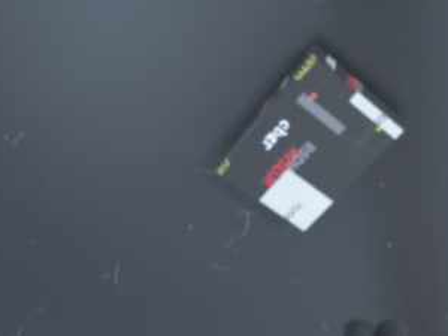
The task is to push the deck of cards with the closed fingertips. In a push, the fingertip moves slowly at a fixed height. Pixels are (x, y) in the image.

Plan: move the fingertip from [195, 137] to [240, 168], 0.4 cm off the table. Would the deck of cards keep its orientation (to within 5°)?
No.
